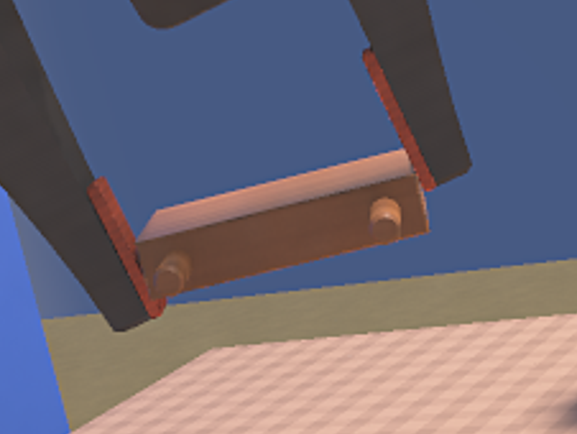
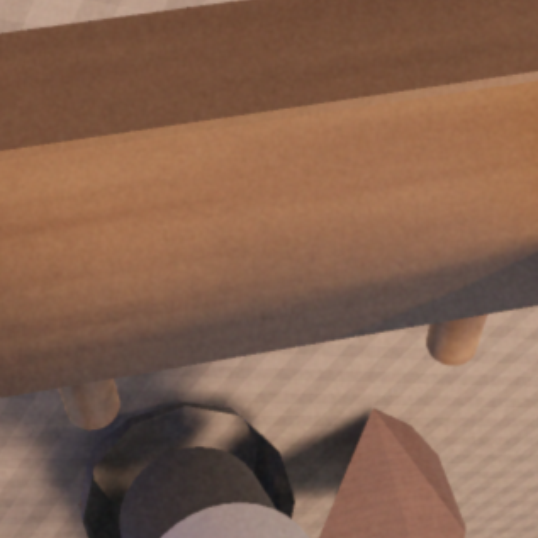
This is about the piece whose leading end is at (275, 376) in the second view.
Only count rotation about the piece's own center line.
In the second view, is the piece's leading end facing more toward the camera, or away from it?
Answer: Away
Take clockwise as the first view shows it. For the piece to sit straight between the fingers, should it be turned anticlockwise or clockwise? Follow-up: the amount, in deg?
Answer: 11° anticlockwise
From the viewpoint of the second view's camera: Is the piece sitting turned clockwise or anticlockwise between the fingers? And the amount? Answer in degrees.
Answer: 11° anticlockwise
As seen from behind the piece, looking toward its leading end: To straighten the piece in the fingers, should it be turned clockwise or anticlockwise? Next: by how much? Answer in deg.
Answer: 11° clockwise
